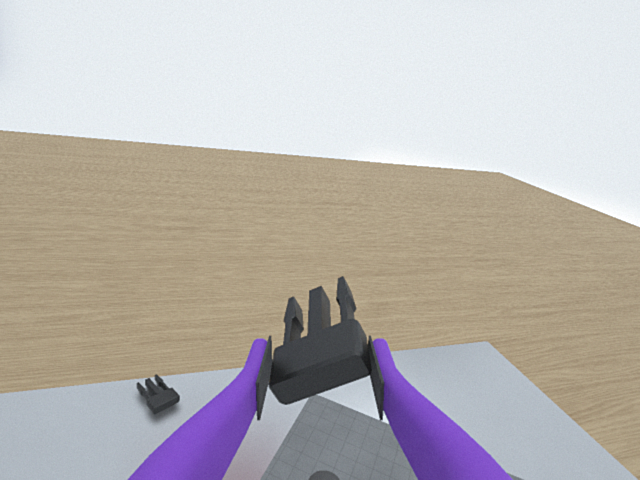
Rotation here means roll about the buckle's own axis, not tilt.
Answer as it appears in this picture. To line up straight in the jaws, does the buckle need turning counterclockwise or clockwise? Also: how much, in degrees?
Clockwise, 25.5°
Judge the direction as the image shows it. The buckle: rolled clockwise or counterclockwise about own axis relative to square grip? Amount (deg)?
Counterclockwise, 25.5°
